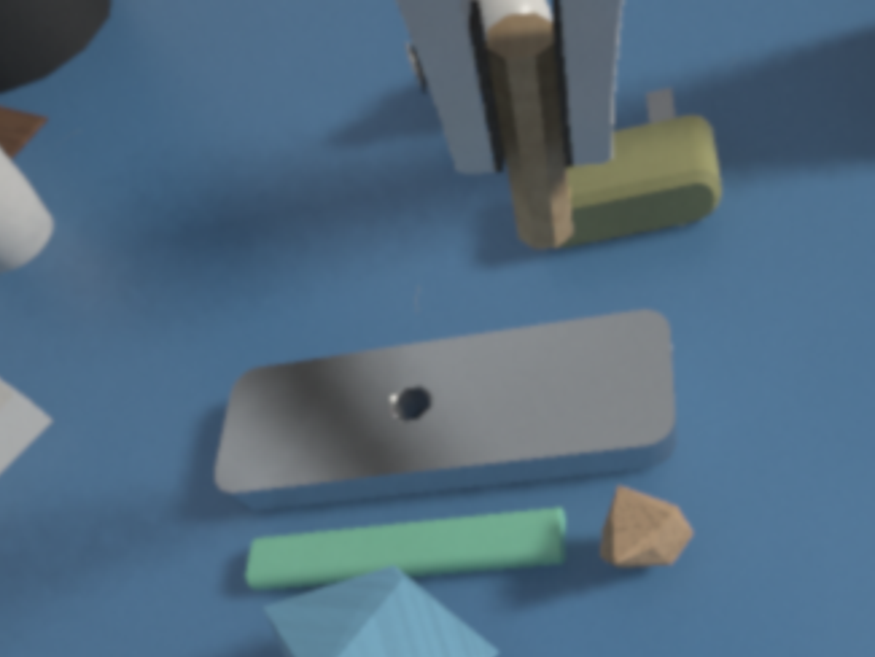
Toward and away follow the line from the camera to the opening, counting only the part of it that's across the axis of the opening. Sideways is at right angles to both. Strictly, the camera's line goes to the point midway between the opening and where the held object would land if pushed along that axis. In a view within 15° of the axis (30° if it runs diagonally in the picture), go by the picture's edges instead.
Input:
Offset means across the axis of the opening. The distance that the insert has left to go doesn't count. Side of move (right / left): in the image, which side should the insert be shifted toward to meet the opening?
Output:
Left

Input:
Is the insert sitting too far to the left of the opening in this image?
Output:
No

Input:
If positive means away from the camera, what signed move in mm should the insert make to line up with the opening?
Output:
+25 mm

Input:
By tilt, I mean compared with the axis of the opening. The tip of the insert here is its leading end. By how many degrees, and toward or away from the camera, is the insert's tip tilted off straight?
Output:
3 degrees, away from the camera.

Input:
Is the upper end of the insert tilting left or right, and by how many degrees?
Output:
Right, 6 degrees

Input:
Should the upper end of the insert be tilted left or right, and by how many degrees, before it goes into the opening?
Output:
Left, 6 degrees
